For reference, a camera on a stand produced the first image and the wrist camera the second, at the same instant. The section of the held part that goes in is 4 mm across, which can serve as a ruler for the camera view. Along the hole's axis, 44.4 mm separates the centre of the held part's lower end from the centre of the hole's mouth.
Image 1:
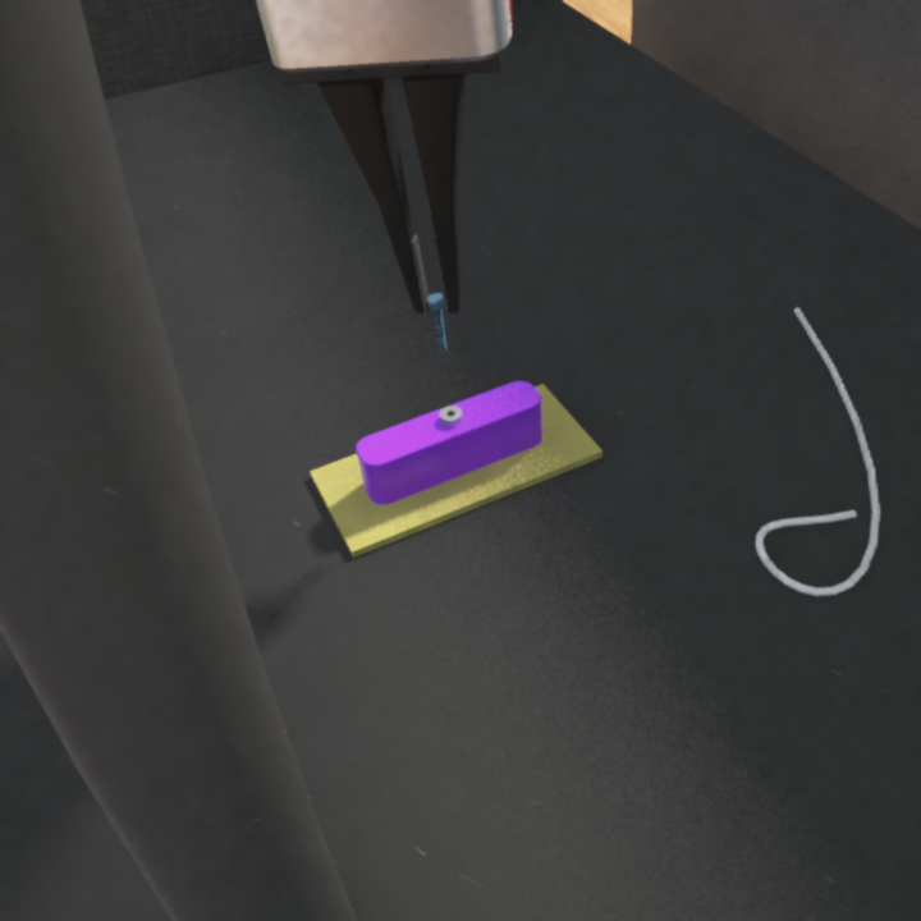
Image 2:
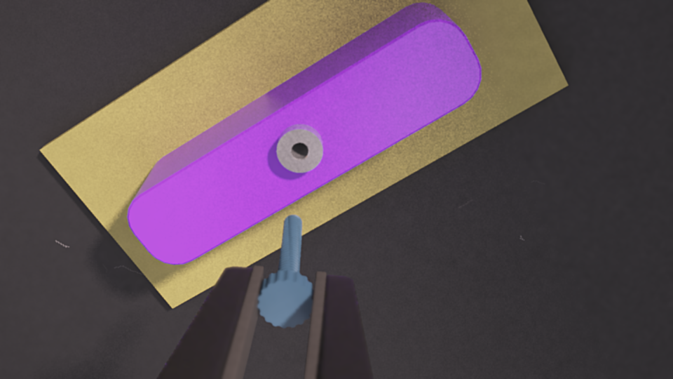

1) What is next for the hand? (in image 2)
It's lined up and straight, so slide it straight in.
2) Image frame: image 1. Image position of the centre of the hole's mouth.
(450, 413)
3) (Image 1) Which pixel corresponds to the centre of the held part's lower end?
(442, 349)
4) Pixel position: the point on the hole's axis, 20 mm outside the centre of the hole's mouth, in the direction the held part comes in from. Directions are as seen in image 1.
(447, 385)
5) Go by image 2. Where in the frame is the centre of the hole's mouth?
(299, 151)
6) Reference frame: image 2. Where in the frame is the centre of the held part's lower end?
(293, 222)
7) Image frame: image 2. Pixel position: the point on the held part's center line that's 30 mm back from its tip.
(286, 298)
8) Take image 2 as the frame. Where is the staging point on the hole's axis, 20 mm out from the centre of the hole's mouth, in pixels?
(297, 179)
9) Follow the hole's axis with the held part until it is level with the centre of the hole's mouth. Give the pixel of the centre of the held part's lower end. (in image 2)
(299, 150)
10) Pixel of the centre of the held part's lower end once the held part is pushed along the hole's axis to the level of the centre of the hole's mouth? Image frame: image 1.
(450, 413)
